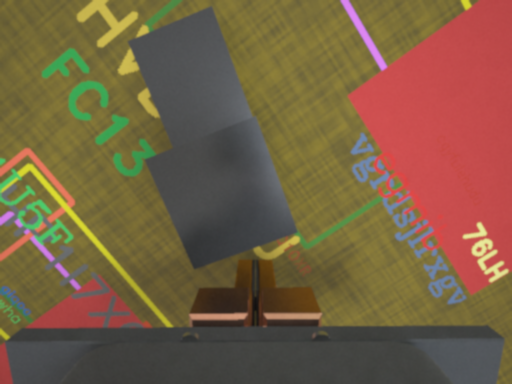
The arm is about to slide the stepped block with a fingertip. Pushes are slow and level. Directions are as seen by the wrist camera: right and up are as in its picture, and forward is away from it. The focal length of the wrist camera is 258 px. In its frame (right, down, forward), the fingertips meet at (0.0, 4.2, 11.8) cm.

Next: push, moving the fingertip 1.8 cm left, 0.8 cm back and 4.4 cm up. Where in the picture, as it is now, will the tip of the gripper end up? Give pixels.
(212, 187)

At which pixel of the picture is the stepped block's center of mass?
(220, 159)

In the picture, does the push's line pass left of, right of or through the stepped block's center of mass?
Left of it

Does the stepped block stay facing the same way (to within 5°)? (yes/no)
no

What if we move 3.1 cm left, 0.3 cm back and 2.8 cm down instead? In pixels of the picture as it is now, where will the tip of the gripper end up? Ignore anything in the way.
(184, 347)

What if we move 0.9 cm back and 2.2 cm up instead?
(255, 239)

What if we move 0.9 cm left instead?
(236, 282)
